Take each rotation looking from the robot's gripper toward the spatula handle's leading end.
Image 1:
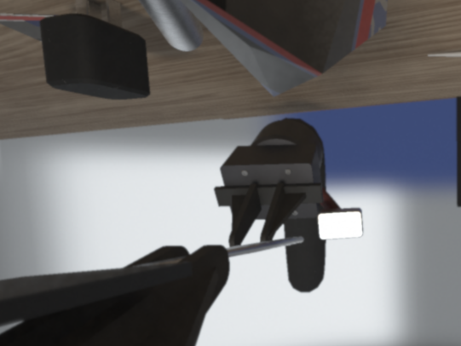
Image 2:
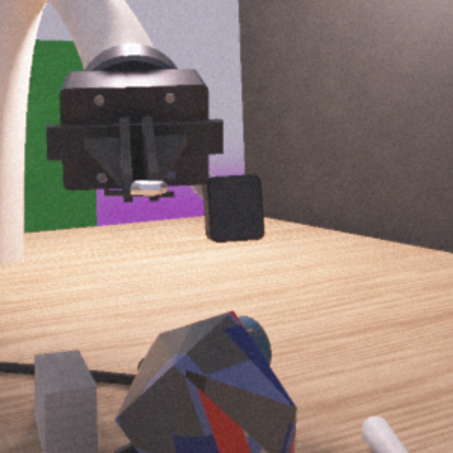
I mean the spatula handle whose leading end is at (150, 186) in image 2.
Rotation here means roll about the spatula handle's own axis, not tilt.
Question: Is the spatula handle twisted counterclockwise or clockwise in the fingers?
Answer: Counterclockwise
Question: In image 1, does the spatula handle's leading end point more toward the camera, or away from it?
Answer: Away
